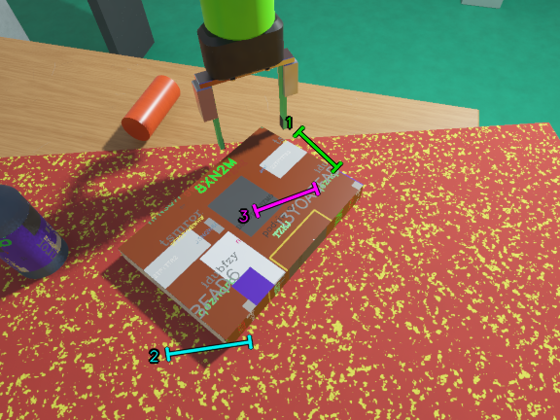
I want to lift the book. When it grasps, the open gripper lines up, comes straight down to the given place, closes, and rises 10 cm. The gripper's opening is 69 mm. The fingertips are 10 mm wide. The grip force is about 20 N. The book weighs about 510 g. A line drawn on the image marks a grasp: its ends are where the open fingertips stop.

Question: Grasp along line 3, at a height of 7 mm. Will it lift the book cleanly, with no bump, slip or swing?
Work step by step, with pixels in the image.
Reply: Open fingertips: (256, 211) and (315, 188)
Way in: a finger hits the book at (315, 176).
Answer: No.
